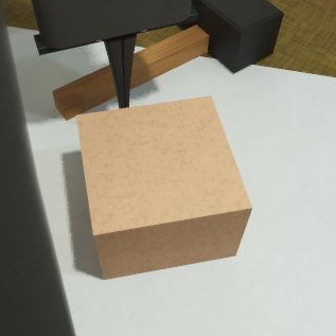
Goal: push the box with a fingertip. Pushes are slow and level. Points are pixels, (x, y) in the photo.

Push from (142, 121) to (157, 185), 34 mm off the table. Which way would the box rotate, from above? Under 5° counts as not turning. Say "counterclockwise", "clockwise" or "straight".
straight
